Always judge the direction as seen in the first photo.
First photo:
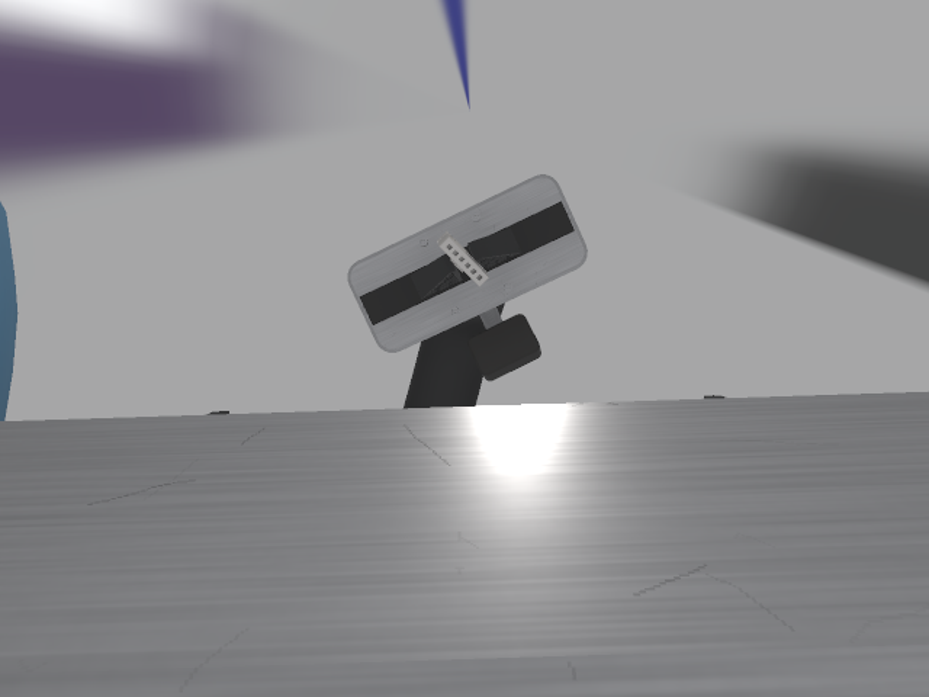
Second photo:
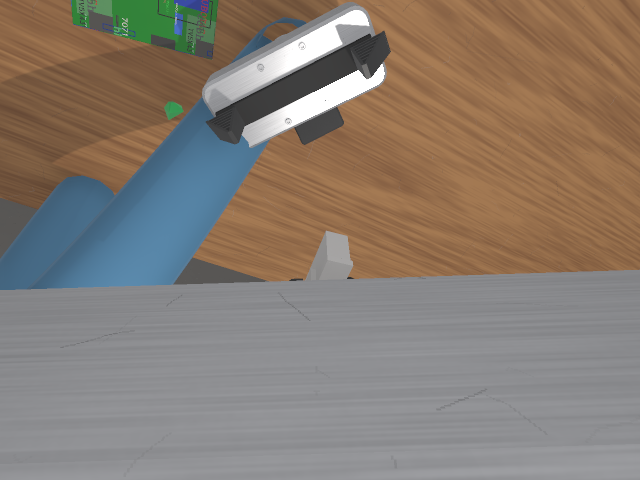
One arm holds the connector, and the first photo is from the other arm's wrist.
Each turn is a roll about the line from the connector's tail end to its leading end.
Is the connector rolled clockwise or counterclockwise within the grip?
Counterclockwise
